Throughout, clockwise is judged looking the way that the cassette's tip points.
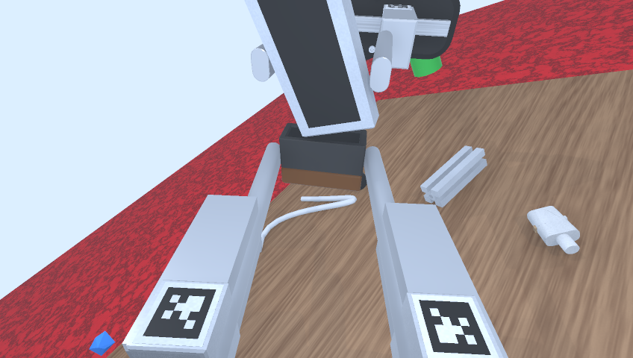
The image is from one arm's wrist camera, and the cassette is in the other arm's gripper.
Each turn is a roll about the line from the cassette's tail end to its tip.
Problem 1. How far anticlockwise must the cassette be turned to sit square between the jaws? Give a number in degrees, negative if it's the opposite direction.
8
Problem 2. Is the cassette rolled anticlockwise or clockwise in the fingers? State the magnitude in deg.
Clockwise, 8°
